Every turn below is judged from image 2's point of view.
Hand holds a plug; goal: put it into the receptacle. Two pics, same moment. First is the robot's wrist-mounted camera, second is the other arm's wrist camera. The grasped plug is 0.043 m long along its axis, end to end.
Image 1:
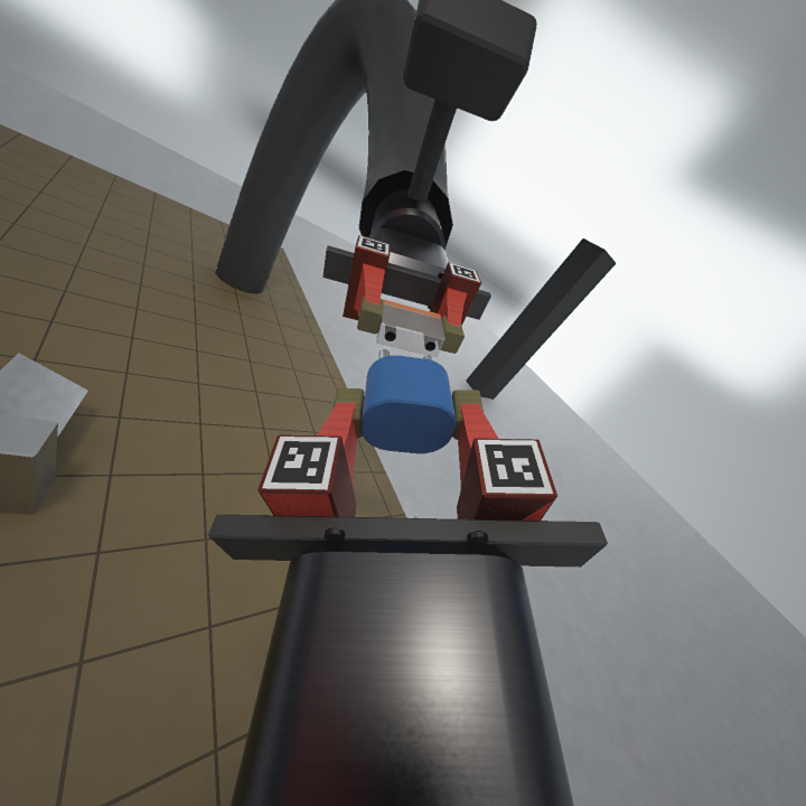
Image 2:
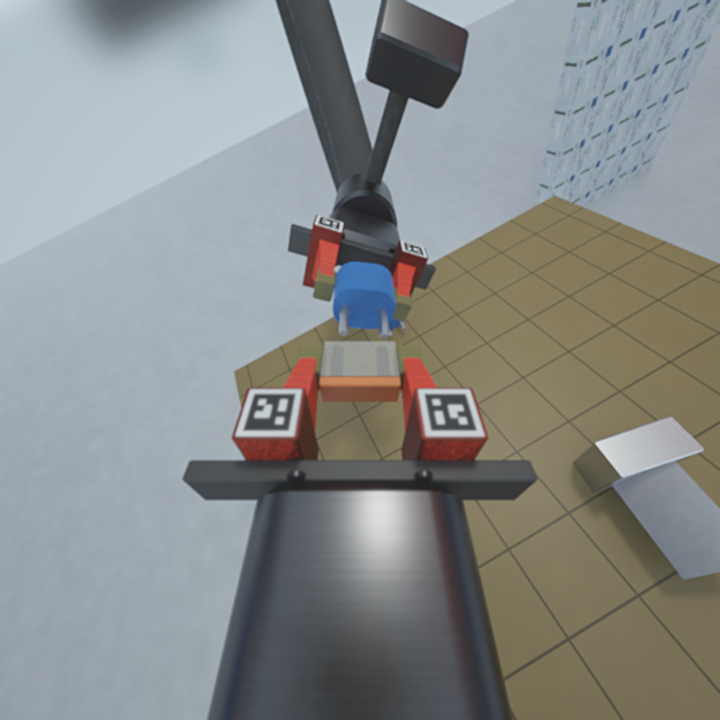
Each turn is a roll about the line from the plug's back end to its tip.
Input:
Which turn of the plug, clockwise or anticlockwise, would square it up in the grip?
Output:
clockwise
